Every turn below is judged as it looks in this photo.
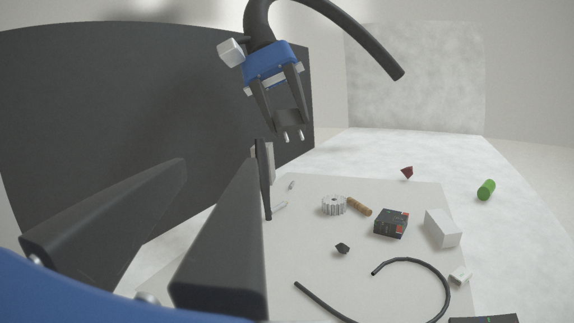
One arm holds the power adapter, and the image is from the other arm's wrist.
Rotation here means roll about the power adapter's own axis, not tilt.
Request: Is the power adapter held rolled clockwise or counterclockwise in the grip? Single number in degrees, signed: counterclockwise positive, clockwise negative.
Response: -27.3
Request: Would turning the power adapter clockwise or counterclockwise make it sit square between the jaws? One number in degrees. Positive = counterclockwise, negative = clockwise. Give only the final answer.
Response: 27.3
